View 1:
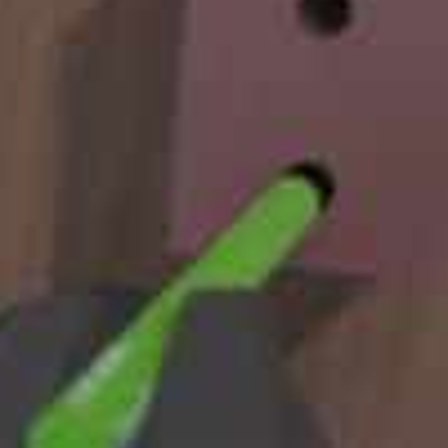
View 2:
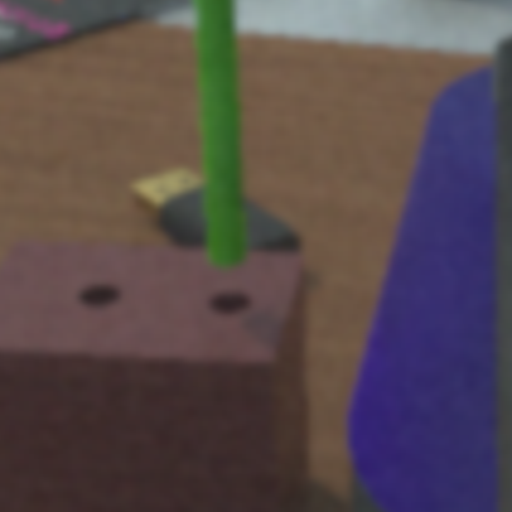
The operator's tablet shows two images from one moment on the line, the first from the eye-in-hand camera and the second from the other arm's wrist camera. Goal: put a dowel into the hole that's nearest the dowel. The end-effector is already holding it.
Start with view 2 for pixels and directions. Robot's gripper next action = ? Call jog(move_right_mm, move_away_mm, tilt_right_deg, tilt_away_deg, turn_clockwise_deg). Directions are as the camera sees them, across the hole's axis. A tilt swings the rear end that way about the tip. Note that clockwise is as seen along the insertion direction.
jog(0.0, 0.0, 0, 0, 0)
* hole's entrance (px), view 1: [307, 188]
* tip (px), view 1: [293, 203]
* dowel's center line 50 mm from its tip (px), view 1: [138, 372]
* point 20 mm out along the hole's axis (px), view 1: [262, 236]
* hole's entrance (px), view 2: [230, 302]
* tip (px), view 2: [228, 257]
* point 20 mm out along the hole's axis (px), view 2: [223, 166]
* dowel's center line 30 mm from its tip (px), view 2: [217, 40]
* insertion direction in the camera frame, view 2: [-0.06, 0.89, 0.45]
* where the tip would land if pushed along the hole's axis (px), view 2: [230, 302]
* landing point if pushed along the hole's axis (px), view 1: [307, 188]
